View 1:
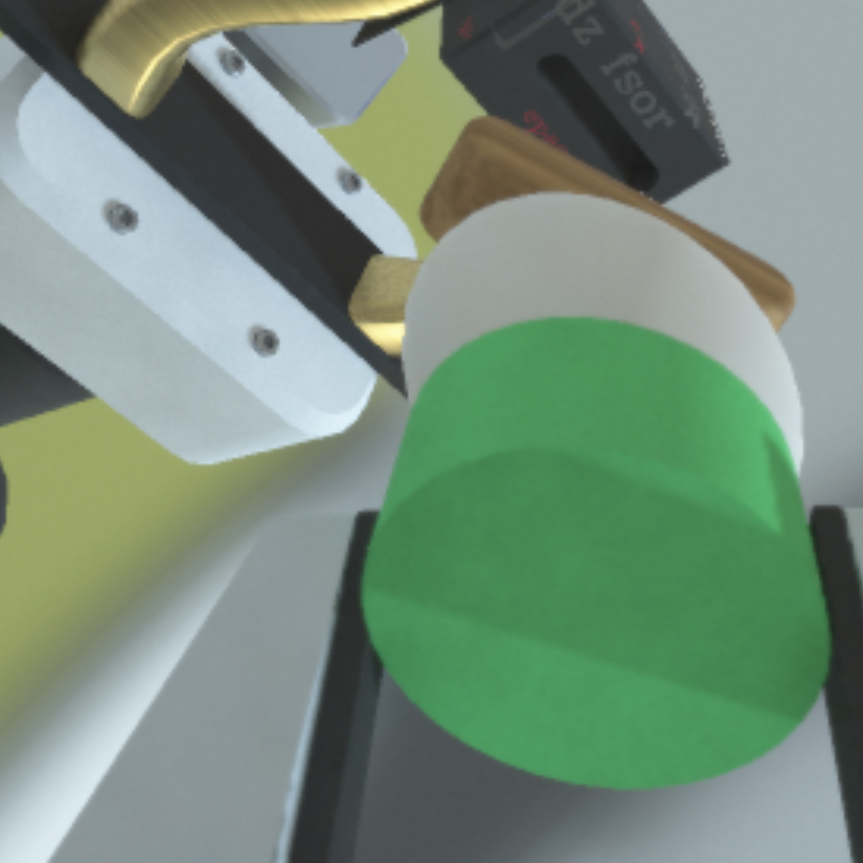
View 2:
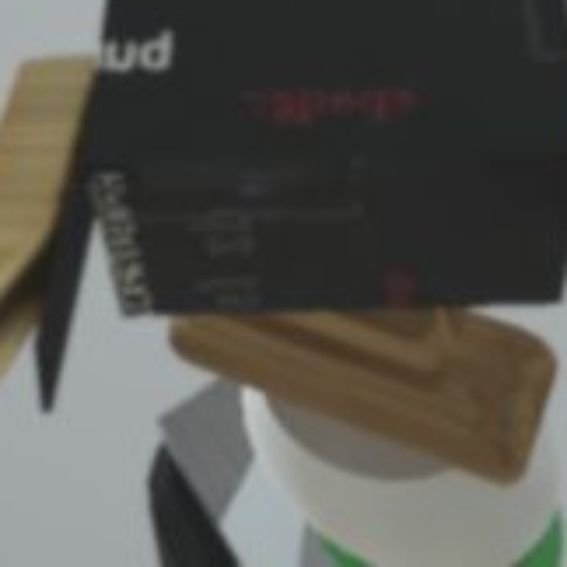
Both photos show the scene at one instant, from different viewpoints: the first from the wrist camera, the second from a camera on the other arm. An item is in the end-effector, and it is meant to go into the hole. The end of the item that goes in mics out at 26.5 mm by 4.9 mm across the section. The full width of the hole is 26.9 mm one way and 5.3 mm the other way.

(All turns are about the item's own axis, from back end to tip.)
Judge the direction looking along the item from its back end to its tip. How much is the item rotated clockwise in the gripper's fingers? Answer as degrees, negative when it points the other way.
30.2

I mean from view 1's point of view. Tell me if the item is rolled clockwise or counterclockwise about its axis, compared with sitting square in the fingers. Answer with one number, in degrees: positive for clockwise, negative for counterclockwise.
30.2

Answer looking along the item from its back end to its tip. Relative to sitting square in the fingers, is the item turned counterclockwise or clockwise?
Clockwise
